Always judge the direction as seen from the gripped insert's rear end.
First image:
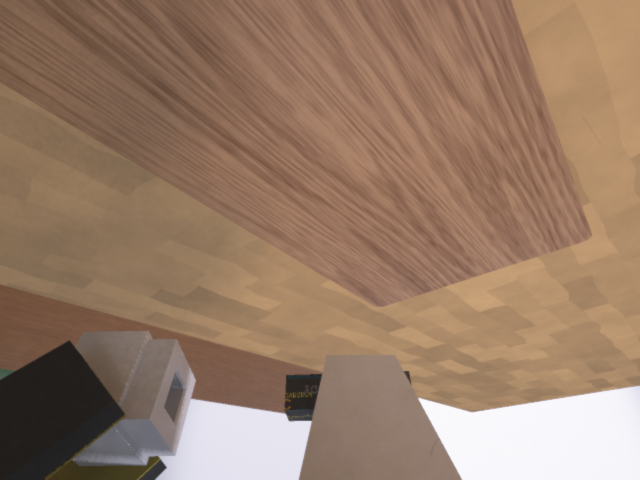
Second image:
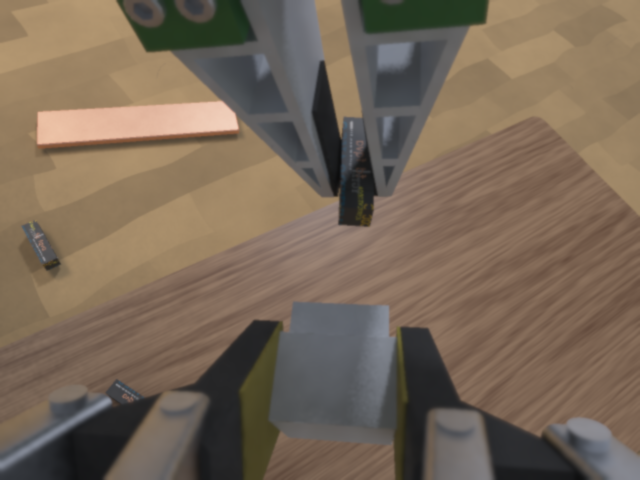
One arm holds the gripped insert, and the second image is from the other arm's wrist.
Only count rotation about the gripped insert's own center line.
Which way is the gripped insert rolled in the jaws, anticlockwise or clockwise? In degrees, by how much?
Anticlockwise, 12°

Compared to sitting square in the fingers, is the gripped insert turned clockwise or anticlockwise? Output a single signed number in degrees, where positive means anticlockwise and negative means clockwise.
+12
